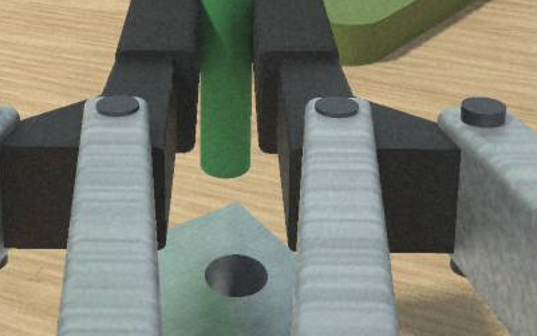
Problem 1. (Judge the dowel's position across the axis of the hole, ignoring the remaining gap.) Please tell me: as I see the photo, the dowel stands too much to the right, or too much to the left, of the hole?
Too much to the left

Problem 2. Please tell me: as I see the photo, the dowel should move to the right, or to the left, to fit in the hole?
To the right

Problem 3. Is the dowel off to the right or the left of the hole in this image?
The left

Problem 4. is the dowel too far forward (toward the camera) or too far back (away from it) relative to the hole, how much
too far back, 13 mm

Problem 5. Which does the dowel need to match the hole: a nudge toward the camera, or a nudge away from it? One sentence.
It needs a nudge toward the camera.

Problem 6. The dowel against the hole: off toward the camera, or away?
away
